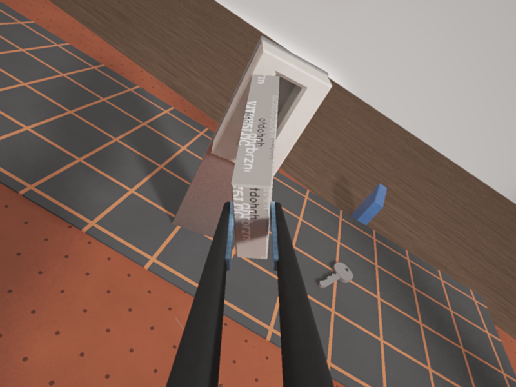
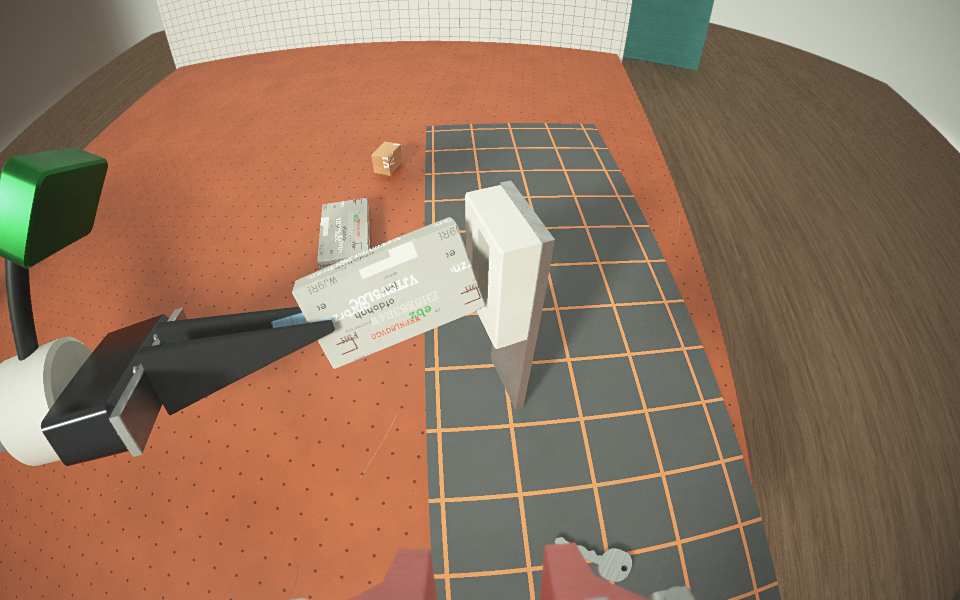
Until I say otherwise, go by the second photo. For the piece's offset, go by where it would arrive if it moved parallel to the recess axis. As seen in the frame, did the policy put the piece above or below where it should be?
Above
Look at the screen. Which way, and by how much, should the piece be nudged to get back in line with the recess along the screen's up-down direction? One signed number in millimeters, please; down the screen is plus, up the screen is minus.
+6 mm
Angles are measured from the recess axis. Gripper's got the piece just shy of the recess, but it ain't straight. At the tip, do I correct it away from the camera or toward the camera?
Away
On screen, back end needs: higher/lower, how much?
Higher, 6°
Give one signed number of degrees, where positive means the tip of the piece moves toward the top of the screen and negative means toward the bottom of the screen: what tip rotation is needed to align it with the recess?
-6
